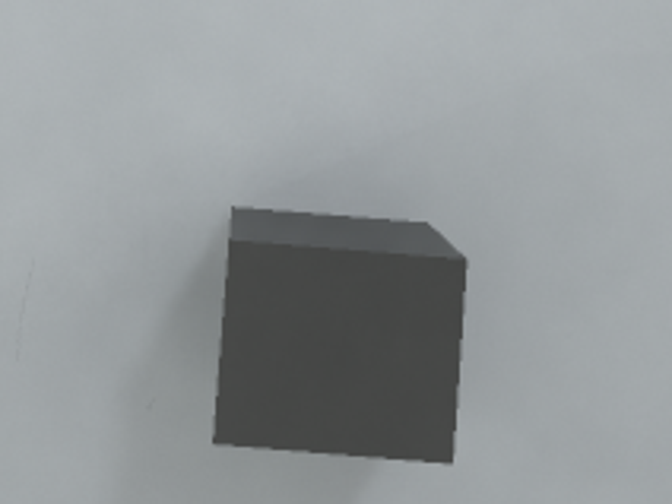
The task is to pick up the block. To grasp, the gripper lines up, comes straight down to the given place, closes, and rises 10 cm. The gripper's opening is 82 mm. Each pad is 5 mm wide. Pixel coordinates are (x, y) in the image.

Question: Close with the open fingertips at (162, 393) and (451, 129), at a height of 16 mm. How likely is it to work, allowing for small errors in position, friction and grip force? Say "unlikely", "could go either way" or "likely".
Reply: unlikely
